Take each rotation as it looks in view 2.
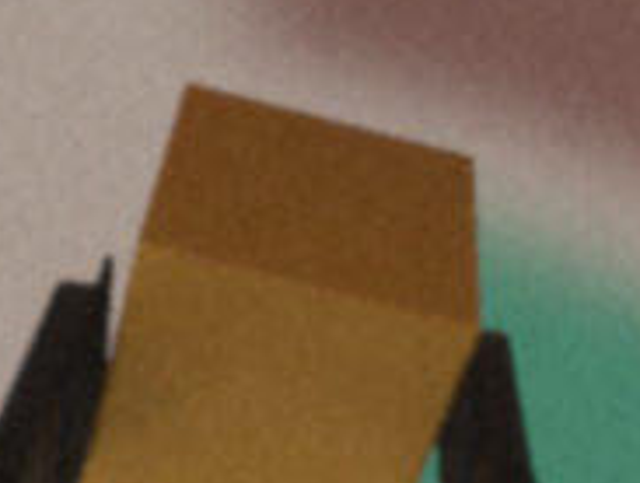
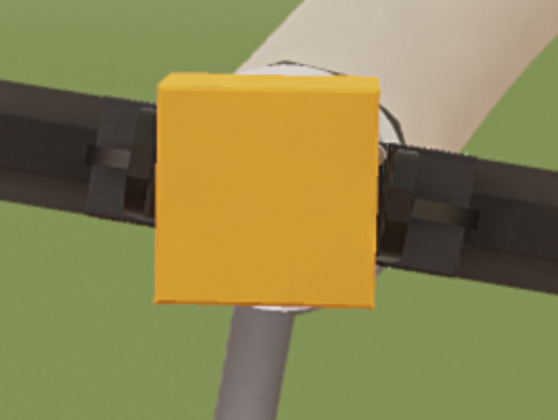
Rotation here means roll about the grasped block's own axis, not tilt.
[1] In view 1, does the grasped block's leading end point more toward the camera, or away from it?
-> Away
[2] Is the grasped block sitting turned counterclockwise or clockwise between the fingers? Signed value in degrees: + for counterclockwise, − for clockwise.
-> 8
